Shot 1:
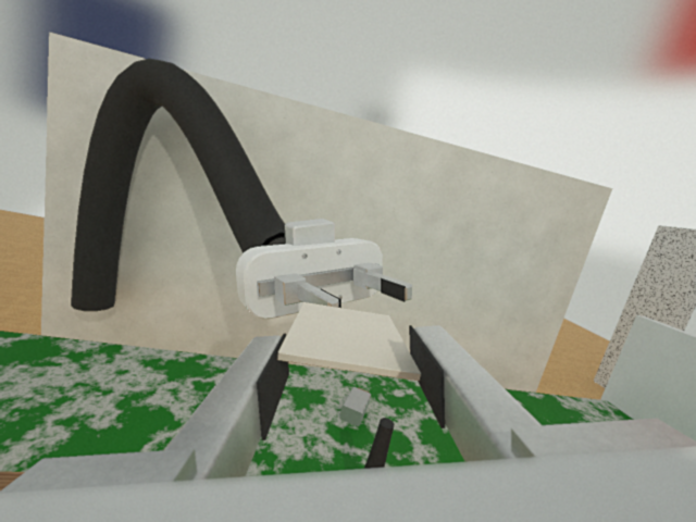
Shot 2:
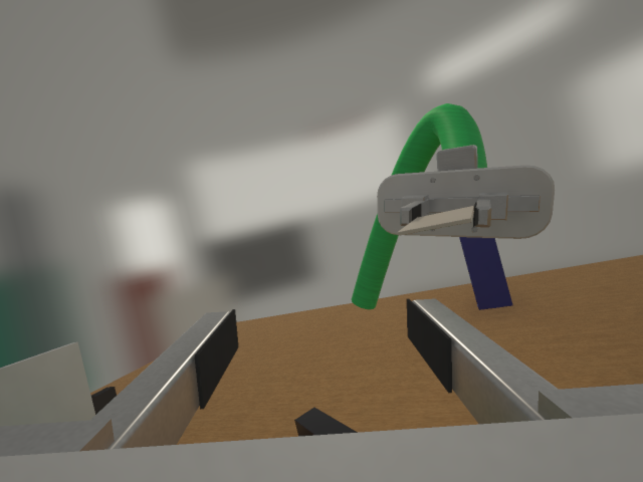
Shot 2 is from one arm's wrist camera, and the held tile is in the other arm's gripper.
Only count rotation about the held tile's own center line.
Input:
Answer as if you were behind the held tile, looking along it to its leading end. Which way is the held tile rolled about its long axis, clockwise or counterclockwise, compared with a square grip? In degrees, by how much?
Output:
clockwise, 13°
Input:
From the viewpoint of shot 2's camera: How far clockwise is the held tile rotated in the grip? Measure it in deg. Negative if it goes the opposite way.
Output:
-13
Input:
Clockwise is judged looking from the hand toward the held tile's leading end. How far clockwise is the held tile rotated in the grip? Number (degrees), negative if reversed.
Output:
13
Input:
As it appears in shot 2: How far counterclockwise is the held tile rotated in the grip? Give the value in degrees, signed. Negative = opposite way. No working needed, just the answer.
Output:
13
